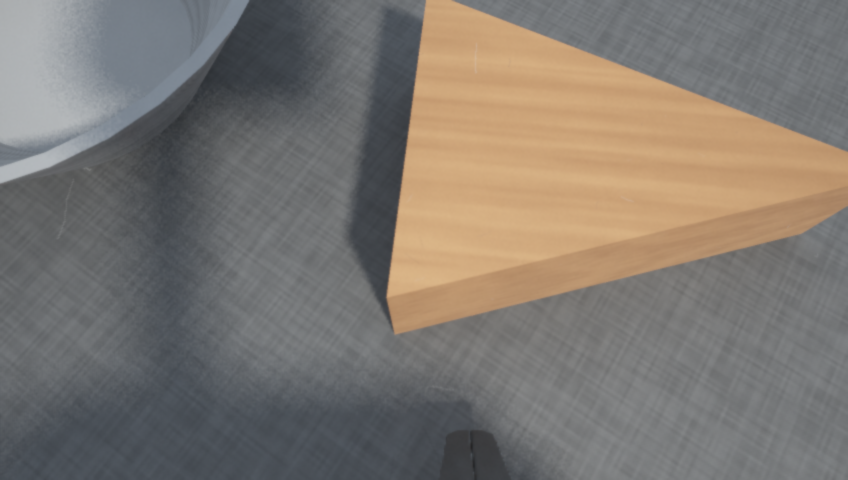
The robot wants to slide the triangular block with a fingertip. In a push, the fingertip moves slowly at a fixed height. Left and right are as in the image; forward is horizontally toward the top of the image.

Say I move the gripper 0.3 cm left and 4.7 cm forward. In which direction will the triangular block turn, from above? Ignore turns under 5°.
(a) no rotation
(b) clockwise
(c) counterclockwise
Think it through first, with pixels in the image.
The push goes from (469, 438) to (451, 234).
In the image, it goes mostly up.
The center of mass is at (553, 179). Projected to the push's height, it's at (546, 195).
The push's line passes left of the center of mass.
Pushing up, left of the center of mass, turns it clockwise.
Answer: b

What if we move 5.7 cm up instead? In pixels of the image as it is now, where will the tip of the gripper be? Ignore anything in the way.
(504, 420)
